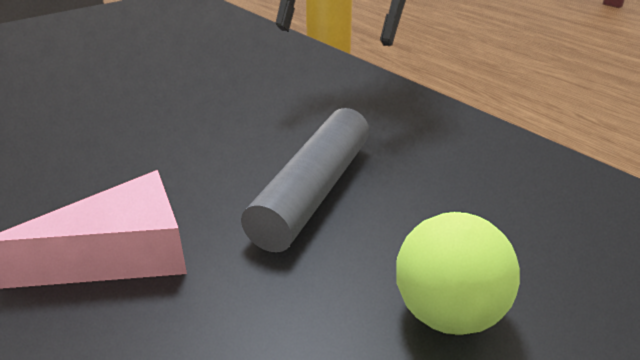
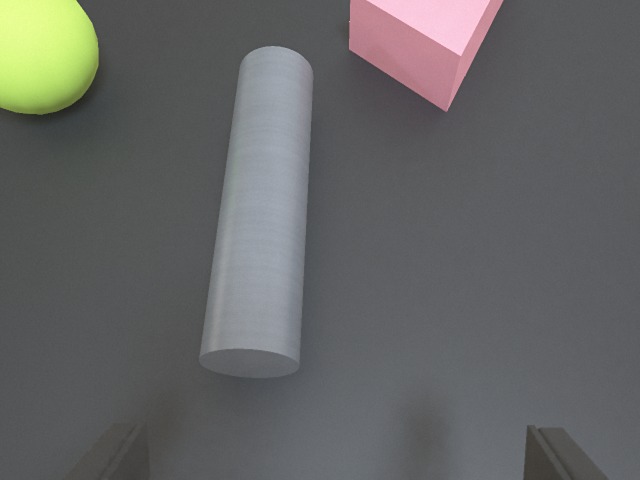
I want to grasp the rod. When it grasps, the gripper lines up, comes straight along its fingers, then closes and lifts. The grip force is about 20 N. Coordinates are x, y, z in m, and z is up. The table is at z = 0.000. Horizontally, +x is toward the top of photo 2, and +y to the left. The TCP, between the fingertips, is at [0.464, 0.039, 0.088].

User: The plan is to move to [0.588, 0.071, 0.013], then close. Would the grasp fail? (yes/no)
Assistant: no

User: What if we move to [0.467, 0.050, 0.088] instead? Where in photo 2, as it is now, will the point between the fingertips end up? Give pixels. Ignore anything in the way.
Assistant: [292, 438]

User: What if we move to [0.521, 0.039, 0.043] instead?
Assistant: [333, 309]

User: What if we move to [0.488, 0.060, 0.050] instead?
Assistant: [271, 393]

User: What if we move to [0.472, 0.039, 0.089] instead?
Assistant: [334, 417]

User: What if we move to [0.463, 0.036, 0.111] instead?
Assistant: [348, 437]

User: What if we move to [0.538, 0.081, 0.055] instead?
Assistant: [219, 254]

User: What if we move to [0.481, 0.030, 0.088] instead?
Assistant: [369, 383]

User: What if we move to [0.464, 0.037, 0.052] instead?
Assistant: [343, 468]
